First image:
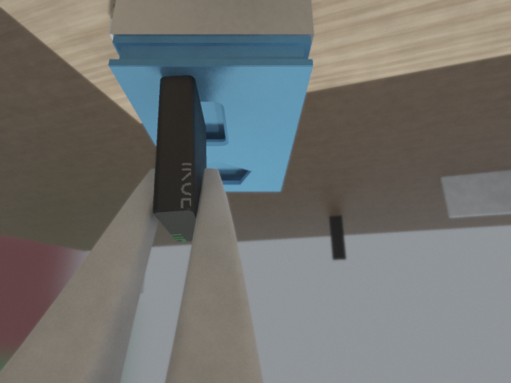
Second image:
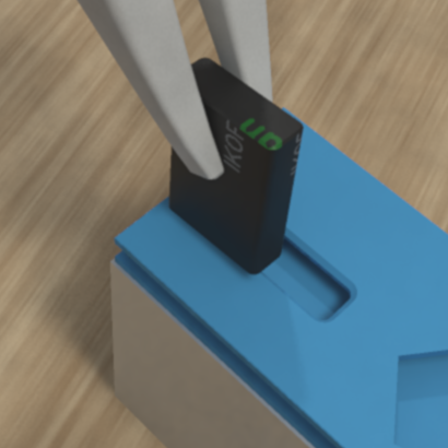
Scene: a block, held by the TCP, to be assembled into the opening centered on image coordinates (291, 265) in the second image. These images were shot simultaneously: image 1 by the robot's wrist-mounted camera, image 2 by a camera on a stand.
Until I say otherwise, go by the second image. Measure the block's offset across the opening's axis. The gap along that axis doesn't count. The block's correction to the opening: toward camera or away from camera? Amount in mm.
Toward camera, 7.9 mm.

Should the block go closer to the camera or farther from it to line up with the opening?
Closer

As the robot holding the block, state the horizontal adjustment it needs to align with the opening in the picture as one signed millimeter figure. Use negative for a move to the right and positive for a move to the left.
-27.2 mm

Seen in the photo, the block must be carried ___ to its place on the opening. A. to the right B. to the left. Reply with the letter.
A

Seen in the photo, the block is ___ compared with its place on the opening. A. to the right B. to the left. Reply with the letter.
B

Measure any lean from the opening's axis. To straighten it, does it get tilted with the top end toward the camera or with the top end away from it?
Top toward
